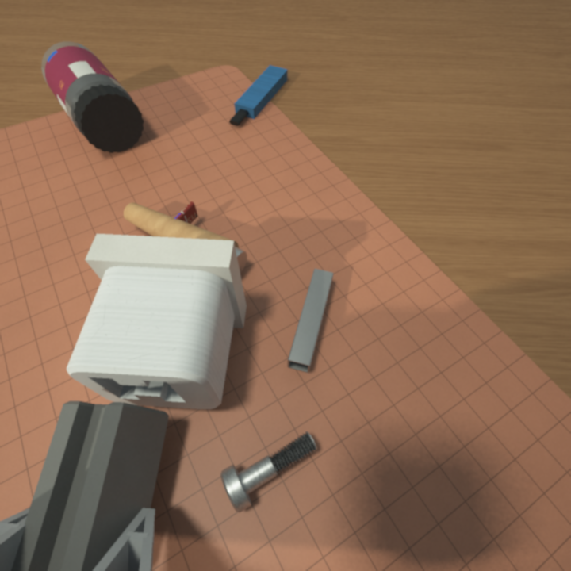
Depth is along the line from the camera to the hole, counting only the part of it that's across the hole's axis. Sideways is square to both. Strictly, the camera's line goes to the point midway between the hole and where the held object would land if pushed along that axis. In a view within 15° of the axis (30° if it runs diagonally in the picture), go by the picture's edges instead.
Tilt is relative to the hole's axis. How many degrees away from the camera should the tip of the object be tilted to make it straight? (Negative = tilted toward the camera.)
6°
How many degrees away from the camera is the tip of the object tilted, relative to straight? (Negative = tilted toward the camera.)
-6°
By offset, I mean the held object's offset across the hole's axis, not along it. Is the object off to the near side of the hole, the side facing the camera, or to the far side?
far
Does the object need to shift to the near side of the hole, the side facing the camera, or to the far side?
near
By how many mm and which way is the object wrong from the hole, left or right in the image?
5.3 mm left
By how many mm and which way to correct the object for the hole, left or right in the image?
5.3 mm right
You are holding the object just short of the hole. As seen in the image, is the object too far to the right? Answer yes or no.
No
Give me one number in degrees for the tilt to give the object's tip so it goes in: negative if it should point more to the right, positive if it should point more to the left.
-2°
